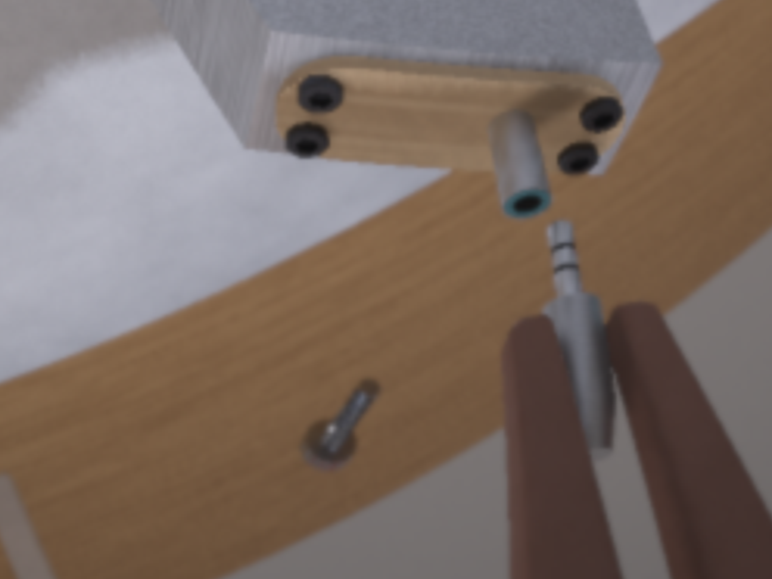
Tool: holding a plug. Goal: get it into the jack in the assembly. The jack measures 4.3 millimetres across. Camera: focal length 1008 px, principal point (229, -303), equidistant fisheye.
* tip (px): (559, 224)
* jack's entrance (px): (527, 203)
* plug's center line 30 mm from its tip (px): (586, 411)
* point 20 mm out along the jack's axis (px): (551, 323)
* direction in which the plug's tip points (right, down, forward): [0.09, -0.43, 0.90]
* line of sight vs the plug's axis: 56.9°

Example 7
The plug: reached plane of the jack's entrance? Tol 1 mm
yes
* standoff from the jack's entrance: 0.2 mm
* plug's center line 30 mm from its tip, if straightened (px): (598, 406)
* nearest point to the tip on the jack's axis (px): (527, 205)

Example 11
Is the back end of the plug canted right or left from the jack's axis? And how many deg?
left, 3.0°

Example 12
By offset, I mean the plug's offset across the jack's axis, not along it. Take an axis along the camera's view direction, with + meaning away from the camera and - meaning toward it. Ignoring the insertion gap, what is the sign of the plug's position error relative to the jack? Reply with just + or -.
+

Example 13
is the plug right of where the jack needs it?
yes

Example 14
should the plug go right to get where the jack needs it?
no

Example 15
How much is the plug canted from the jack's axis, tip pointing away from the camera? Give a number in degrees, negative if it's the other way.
-1.4
